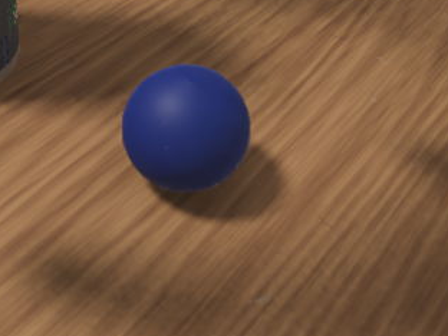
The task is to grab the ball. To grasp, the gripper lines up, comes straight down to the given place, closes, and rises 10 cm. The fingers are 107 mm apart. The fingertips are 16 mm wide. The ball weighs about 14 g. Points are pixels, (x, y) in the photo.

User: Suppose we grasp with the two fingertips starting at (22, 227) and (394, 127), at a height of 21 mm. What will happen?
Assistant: A finger catches its edge, and pushes it aside.
